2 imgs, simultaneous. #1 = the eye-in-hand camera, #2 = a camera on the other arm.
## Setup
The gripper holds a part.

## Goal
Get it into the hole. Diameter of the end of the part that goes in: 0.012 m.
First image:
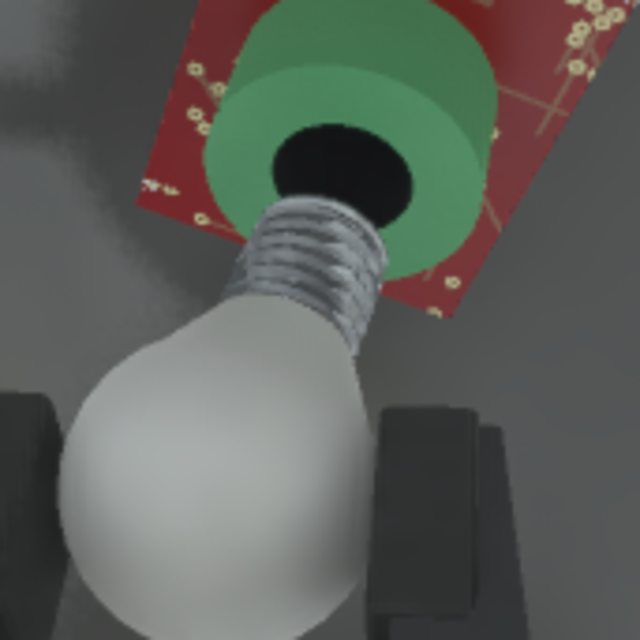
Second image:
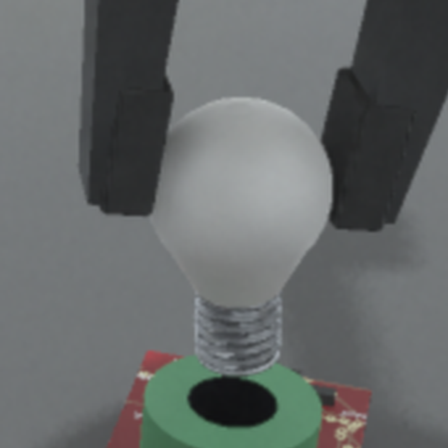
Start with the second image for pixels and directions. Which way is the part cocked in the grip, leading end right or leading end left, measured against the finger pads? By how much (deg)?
right, 12 degrees
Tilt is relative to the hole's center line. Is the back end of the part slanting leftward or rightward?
It slants leftward.
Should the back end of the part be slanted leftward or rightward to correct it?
It should be slanted rightward.
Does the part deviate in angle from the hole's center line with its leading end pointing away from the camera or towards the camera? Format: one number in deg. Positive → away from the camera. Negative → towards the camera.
3
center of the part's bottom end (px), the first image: [323, 243]
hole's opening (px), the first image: [341, 180]
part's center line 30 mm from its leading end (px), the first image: [204, 532]
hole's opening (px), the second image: [232, 401]
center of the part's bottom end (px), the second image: [237, 353]
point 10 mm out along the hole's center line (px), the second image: [239, 343]
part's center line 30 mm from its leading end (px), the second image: [238, 165]
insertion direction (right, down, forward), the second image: [0.01, 0.82, 0.57]
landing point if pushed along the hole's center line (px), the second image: [231, 401]
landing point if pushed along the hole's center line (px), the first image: [340, 180]
